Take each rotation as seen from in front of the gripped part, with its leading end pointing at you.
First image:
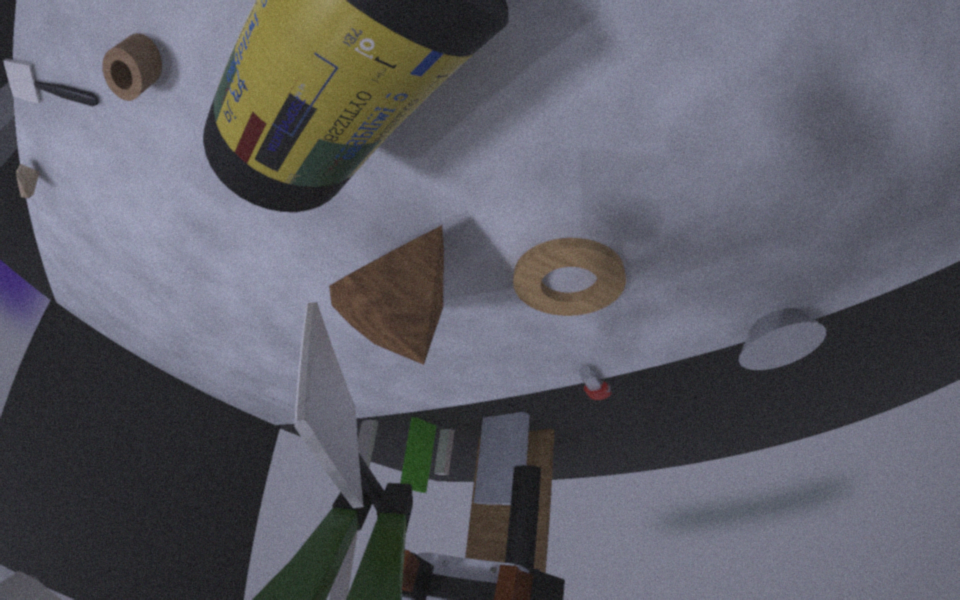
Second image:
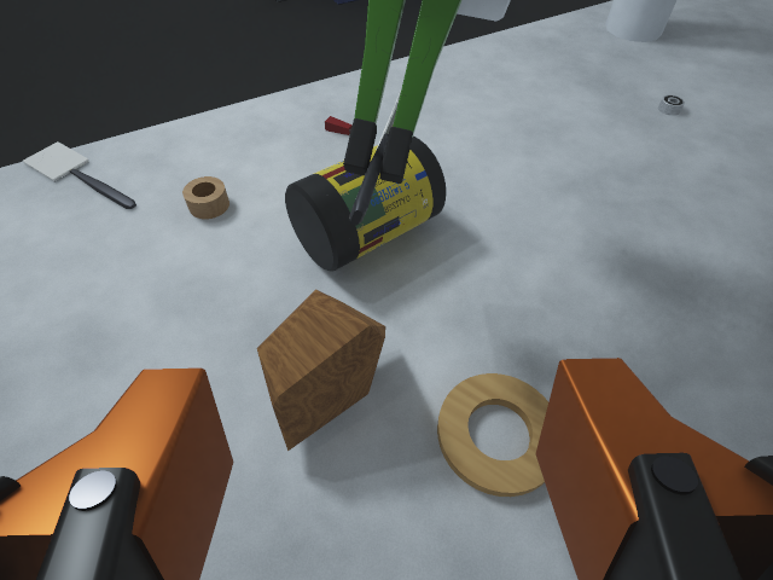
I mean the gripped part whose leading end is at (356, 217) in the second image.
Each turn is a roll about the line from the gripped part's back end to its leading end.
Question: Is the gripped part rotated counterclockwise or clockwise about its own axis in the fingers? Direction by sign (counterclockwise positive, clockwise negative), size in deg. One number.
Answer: -13
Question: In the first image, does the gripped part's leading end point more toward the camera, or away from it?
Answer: away
